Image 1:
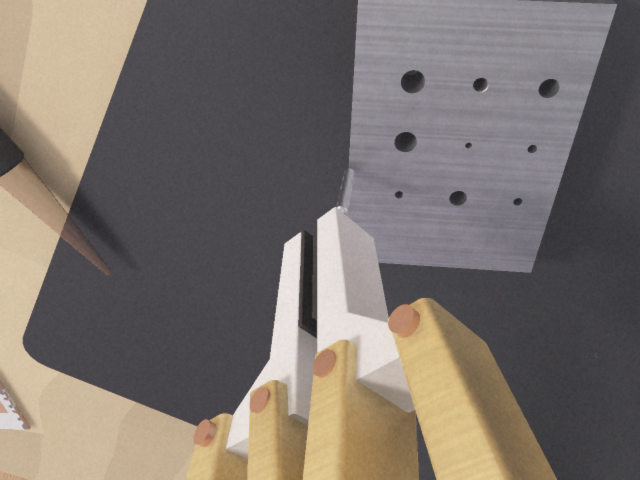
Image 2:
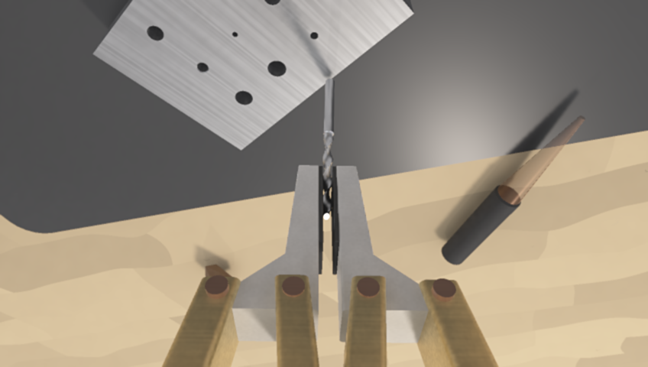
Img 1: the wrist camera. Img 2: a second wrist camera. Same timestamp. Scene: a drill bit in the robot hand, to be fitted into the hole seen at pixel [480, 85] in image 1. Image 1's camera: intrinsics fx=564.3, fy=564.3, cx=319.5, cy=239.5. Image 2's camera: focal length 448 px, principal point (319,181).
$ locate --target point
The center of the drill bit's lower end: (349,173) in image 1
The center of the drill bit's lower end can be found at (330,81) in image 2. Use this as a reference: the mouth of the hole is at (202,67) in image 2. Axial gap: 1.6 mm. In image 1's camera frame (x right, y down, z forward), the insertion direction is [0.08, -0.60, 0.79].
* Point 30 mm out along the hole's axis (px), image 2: (183,130)
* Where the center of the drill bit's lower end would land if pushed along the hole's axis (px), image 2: (330,78)
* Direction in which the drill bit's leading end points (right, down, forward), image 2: [0.03, -0.82, 0.58]
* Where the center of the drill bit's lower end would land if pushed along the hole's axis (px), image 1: (349,170)
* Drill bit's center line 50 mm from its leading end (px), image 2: (326,212)
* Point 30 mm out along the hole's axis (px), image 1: (501,140)
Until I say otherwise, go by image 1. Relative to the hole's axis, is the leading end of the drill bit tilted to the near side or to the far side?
Far side
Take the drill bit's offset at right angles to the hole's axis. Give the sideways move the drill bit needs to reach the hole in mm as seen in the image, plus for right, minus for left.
+36 mm
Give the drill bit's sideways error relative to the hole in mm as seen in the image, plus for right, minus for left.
-36 mm
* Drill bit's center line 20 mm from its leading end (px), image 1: (342,206)
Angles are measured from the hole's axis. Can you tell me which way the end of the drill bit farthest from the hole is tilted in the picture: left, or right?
Left
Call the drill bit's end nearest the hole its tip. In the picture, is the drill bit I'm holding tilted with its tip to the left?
No
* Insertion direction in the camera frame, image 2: [0.00, -0.75, 0.66]
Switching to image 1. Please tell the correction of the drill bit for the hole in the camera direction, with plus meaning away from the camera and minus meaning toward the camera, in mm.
-19 mm
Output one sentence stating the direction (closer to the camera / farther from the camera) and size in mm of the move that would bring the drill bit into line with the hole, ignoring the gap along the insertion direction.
Move it 19 mm closer to the camera.
